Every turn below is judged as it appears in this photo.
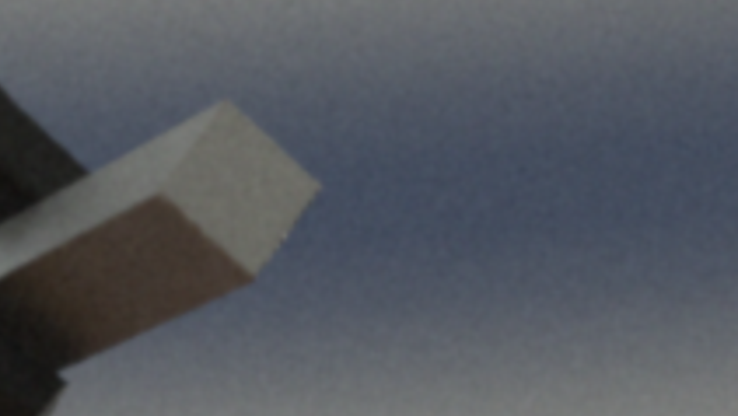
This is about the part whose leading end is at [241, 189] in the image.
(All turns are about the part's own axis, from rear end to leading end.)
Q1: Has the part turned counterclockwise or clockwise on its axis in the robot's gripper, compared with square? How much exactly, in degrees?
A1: counterclockwise, 3.6°
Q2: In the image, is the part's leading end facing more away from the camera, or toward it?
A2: toward
